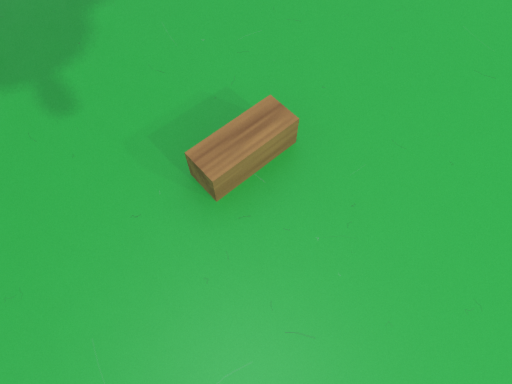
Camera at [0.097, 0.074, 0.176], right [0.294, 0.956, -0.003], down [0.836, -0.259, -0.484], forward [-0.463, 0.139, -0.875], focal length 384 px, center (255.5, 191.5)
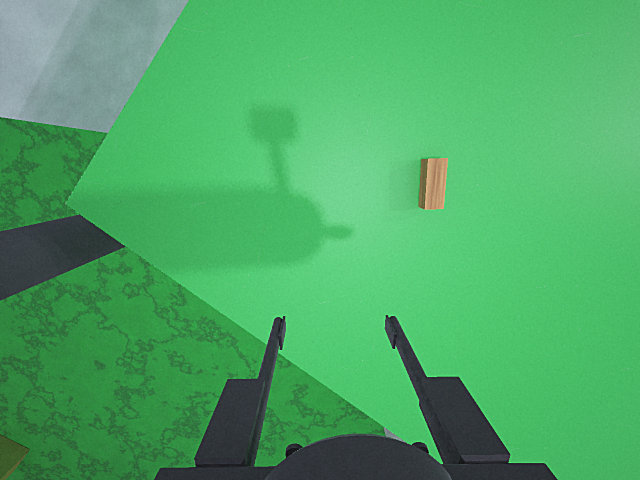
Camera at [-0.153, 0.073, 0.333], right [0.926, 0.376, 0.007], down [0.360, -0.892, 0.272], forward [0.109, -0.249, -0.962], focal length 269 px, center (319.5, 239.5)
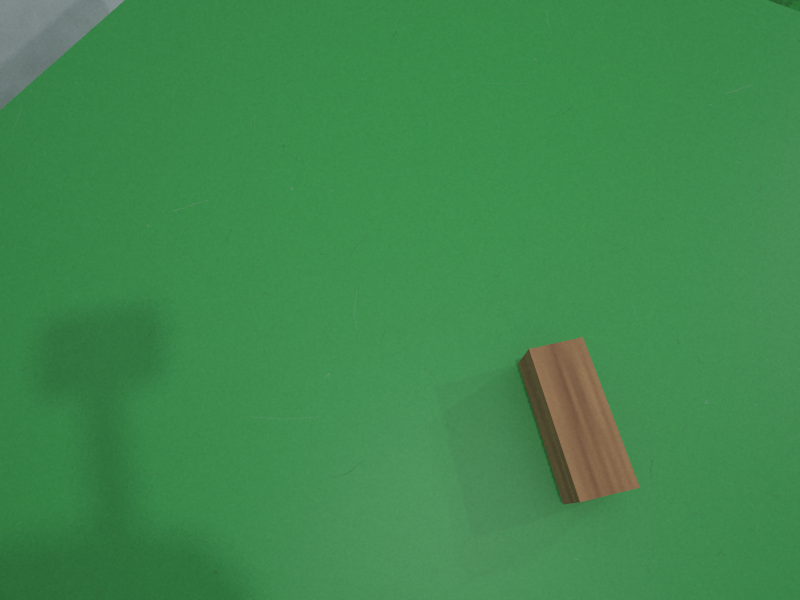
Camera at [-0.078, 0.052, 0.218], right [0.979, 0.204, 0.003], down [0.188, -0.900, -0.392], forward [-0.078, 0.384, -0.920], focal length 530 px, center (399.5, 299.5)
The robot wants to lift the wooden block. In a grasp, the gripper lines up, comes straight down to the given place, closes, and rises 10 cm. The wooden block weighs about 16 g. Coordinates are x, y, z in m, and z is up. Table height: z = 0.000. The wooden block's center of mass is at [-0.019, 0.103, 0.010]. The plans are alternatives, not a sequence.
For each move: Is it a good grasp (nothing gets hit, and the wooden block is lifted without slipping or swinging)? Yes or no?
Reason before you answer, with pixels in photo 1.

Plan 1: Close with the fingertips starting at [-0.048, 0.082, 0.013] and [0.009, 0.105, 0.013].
Open fingertips: [193, 112] and [263, 187]
Their height above the table: 0.013 m
Way in: clear.
The fingers overlap it by 0.008 m from their tips.
Width at the pads: 0.022 m
Once gripped, the pads press on it head-on.
Weight: about 16 g
Center of mass: [243, 147], 0.008 m horizontally from the middle of where it's gripped
The pads can hold that.
Answer: Yes

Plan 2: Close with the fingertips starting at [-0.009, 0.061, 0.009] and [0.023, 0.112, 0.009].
Open fingertips: [168, 183] and [287, 210]
Their height above the table: 0.009 m
Way in: clear.
The fingers overlap it by 0.011 m from their tips.
They only catch its edge, so the first finger pushes it aside.
Answer: No
